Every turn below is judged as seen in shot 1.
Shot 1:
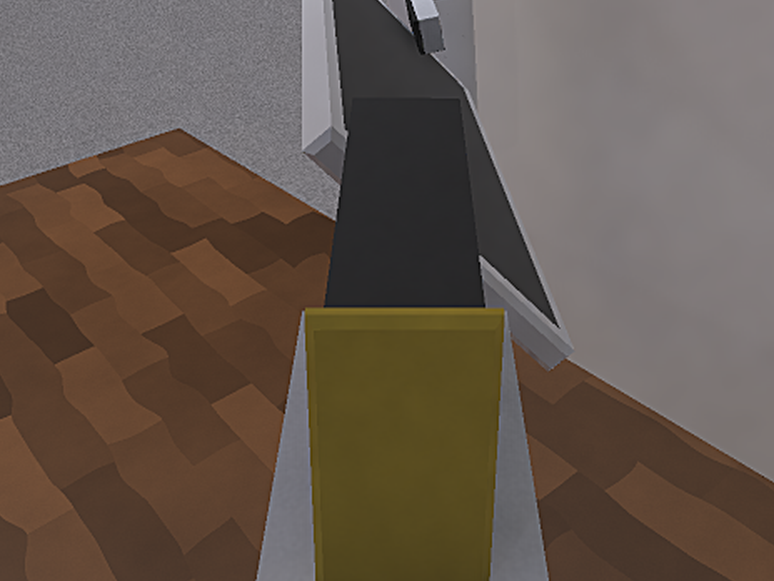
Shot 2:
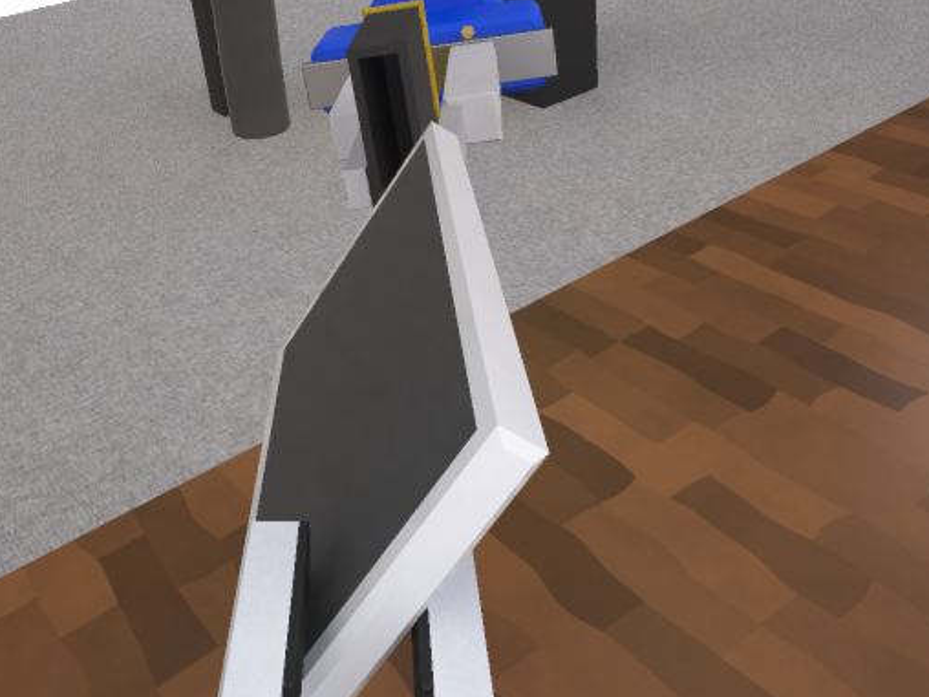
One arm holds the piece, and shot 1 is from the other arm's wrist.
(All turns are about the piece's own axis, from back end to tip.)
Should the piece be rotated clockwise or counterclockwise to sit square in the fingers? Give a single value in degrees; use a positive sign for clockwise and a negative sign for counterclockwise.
31
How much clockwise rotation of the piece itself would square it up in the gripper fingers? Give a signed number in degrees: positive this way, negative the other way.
31
